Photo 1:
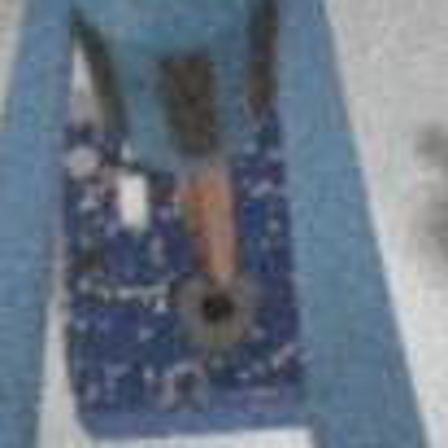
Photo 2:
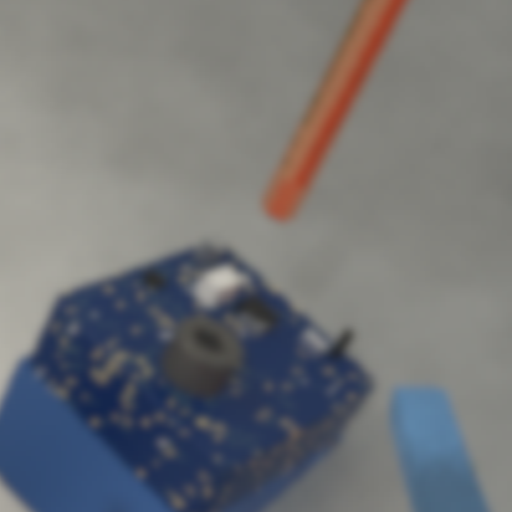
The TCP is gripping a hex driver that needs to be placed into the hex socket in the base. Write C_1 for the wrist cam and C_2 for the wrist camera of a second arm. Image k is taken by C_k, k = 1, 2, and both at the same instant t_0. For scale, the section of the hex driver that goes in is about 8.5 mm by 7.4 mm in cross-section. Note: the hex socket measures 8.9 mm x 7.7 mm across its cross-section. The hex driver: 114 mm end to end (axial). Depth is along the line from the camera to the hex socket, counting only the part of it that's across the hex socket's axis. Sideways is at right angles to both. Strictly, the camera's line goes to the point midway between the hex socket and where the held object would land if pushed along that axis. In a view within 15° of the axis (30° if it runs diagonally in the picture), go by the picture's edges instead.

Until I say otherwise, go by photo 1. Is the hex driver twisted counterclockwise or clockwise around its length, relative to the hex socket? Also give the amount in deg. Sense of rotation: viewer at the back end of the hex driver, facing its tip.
Unclear from this view: probably between 24° clockwise and 4° counterclockwise. A closer look or another angle would help.
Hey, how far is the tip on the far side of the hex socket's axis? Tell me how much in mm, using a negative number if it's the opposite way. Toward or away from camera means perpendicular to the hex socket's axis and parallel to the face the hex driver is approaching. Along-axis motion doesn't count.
-4
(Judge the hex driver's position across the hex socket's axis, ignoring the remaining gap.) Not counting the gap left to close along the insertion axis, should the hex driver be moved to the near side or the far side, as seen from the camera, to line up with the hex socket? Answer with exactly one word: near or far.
far
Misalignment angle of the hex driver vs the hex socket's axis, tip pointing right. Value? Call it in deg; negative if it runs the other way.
3
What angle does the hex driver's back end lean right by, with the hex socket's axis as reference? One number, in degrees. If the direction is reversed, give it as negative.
-3
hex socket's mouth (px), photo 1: (216, 305)
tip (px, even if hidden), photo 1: (216, 267)
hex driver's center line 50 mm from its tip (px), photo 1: (200, 169)
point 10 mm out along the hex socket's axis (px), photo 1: (216, 293)
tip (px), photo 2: (276, 212)
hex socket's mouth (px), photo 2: (211, 339)
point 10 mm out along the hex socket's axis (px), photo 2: (228, 309)
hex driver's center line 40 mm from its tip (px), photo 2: (359, 50)
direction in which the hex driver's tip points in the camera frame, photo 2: [-0.35, 0.71, 0.61]
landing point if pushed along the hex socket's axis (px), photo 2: (201, 343)
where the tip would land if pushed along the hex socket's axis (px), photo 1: (217, 322)
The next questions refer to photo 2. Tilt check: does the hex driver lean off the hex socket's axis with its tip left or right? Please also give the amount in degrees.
right, 2°
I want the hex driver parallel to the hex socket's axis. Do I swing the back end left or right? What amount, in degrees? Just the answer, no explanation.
right, 2°
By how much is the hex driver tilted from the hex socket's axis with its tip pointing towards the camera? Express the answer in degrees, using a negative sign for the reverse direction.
1
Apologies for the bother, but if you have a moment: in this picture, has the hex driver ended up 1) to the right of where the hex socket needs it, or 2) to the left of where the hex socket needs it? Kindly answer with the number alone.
2
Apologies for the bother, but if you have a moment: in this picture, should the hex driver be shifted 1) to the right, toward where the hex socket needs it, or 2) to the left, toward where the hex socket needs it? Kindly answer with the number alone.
1
